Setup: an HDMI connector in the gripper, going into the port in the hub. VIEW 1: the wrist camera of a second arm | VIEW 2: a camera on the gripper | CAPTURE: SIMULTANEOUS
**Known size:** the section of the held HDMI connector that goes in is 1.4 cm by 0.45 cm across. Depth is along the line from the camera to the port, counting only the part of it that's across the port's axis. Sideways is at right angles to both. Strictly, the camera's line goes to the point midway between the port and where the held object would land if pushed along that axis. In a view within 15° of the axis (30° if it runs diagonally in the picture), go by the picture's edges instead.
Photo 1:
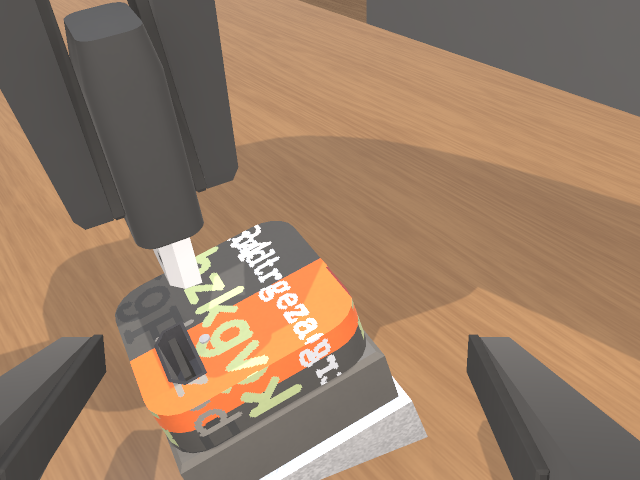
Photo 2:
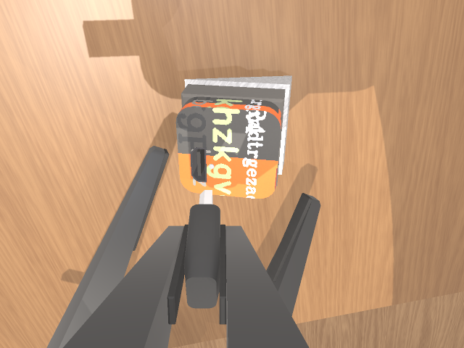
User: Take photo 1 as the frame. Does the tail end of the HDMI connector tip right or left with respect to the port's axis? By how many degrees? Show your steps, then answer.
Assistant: Leading end at [176, 264]
30 mm back along its center line: [122, 88]
If it were straight, that would be at [86, 98]
The difference has a component of 36.4 px right
At about 7.64 px/mm, that's 36.4 / 7.64 = 4.8 mm
Its tail end leans asin(4.8 / 30) = 9° that way, so its leading end points left
=> right, 9°
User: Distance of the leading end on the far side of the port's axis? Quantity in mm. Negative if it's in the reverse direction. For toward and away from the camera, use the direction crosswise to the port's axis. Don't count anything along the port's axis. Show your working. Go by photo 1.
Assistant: Photo 1: leading end at [176, 264], port at [177, 354]
Photo 2: leading end at [206, 205], port at [198, 165]
Let g be the gap along the axis, d the offset away from photo 1's camera, and s the offset to the right in photo 1
s ≈ 7.0 mm
In photo 1 it looks 12.2 mm out along the axis: 0.77 g + 0.64 d - 0.02 s = 12.2
In photo 2 it looks 12.2 mm out along the axis: 0.54 g - 0.77 d - 0.35 s = 12.2
Solving: g = 20.1 mm, d = -4.9 mm
=> -4.9
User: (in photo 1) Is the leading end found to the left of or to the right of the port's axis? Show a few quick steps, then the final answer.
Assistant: Leading end at [176, 264], port at [177, 354]
Gap along the axis ≈ 20.1 mm
Pushed straight in, it lands at [222, 349]
Its miss has a component of 40.9 px right
Scale that way ≈ 5.85 px/mm
Offset = 40.9 / 5.85 = 7.0 mm
=> right
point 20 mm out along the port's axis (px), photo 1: [128, 272]
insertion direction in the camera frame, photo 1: [0.28, 0.75, 0.60]
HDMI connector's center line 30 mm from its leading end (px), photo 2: [202, 268]
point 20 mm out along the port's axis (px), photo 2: [186, 192]
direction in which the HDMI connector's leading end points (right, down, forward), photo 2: [0.00, -0.56, 0.83]
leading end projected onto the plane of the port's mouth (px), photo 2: [216, 176]
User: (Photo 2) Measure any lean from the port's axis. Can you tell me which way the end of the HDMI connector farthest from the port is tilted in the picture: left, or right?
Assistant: Right
